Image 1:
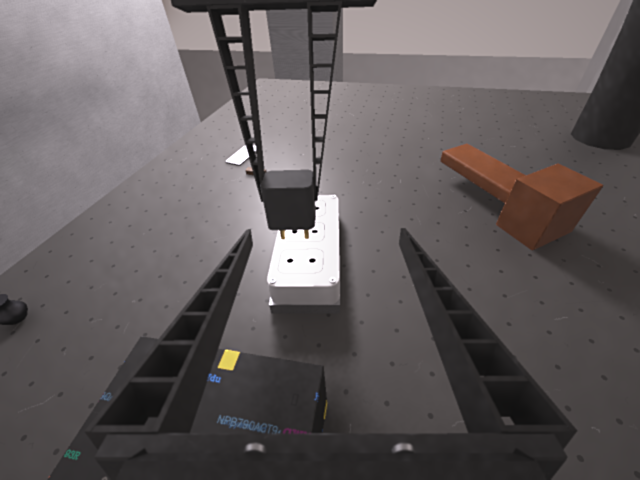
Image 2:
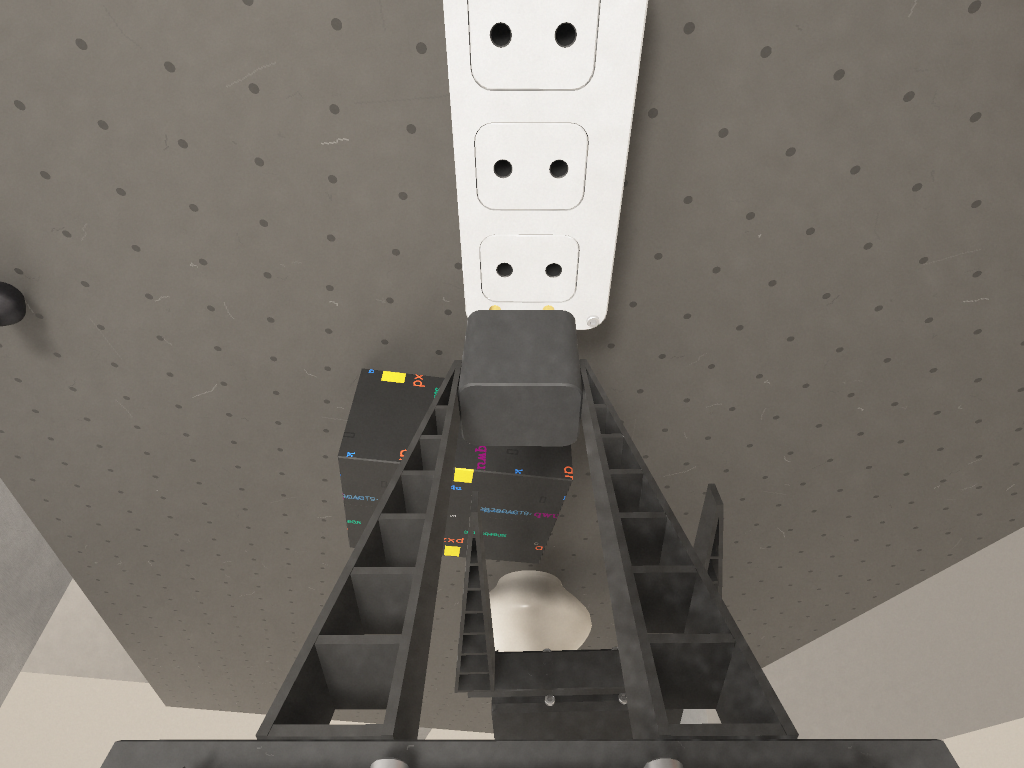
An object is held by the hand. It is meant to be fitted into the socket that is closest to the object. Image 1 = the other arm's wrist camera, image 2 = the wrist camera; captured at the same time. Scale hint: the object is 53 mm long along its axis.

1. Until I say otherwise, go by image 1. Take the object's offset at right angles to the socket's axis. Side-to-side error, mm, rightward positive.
-3 mm
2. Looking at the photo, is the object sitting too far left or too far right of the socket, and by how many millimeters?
Too far left, 3 mm
